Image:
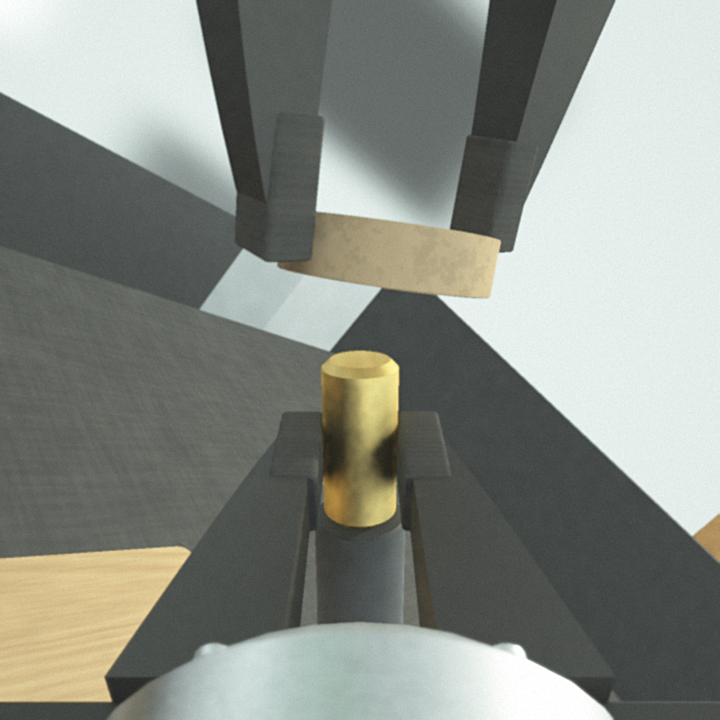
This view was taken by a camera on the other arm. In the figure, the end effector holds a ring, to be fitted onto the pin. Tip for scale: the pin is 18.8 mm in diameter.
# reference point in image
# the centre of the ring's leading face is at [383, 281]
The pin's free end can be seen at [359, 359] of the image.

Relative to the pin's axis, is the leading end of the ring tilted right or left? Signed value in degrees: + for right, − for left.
-8

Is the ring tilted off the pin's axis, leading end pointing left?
Yes

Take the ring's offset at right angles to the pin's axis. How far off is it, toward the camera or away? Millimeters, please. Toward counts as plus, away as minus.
-4 mm

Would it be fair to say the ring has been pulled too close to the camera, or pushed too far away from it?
pushed

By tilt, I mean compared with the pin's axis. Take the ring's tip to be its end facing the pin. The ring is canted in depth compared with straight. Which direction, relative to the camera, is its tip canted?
Toward the camera

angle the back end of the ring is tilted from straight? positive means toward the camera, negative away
-5°

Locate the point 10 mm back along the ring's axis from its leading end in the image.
[389, 239]

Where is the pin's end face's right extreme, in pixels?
[390, 359]

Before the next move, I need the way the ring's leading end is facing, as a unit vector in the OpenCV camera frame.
[-0.14, 0.97, 0.19]

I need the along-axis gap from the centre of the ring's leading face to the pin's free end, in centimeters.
1.8 cm

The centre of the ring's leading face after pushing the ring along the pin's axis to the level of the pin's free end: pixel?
[382, 354]

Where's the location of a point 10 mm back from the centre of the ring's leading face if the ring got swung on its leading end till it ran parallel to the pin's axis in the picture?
[383, 238]
